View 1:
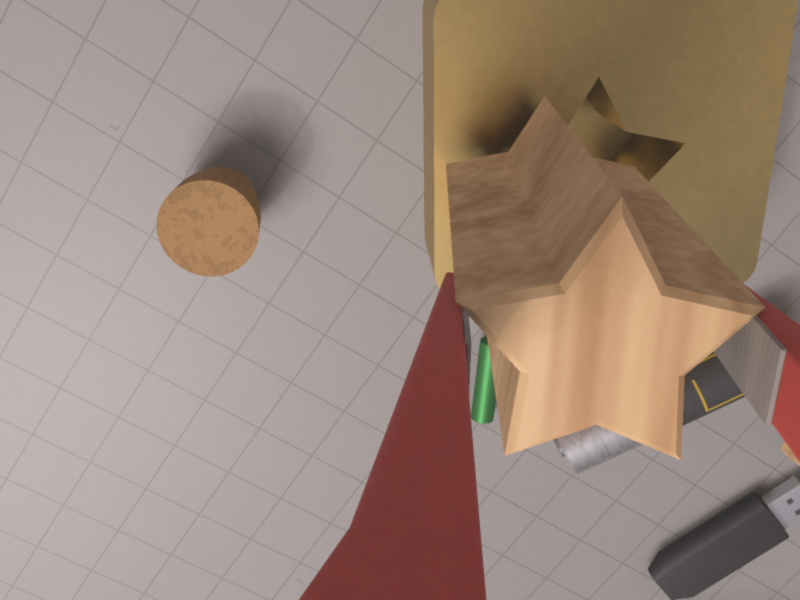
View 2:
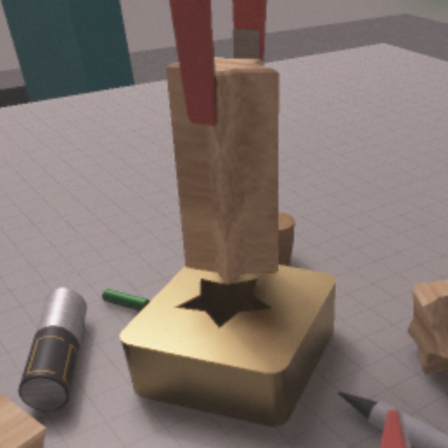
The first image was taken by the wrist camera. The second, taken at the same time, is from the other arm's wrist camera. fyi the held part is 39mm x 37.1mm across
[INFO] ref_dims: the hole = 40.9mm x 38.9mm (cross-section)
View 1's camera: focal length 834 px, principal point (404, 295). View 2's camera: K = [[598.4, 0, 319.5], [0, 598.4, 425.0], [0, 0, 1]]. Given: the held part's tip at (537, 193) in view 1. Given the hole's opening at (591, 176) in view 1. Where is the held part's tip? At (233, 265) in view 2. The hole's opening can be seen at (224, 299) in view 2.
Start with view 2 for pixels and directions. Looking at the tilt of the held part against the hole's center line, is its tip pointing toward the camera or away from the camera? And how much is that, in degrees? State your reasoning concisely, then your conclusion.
If it were straight, the held part would be seen about 61° from end-on
It's seen about 66° from end-on
Its rear end leans 66 - 61 = 5° away from the camera, so its tip points toward the camera
Answer: toward, 5°

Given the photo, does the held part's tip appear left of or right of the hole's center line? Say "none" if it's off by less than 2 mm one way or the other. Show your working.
Tip at (233, 265), hole at (224, 299)
Gap along the axis ≈ 8.4 mm
Pushed straight in, it lands at (235, 282)
Its miss has a component of 12.3 px right
Scale that way ≈ 2.34 px/mm
Offset = 12.3 / 2.34 = 5.3 mm
Answer: right

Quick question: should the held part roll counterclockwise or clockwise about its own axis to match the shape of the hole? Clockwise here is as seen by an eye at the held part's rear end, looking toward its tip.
counterclockwise

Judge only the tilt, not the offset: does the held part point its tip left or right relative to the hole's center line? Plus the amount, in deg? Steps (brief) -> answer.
Tip at (233, 265)
50 mm back along its center line: (228, 140)
If it were straight, that would be at (222, 143)
The difference has a component of 6.2 px right
At about 2.69 px/mm, that's 6.2 / 2.69 = 2.3 mm
Its rear end leans asin(2.3 / 50) = 3° that way, so its tip points left
Answer: left, 3°

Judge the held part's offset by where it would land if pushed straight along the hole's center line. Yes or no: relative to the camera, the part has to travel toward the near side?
Yes

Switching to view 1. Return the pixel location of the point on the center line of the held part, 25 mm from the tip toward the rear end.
(553, 230)

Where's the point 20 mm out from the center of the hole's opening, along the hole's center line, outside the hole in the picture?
(619, 201)

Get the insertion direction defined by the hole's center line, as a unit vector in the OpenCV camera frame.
[-0.06, -0.39, 0.92]

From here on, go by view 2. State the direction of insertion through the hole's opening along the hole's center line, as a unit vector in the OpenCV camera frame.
[-0.02, 0.72, 0.69]

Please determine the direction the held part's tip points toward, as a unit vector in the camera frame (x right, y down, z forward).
[-0.05, 0.78, 0.63]

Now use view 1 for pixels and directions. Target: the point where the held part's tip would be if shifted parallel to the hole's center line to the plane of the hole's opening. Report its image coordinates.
(529, 183)
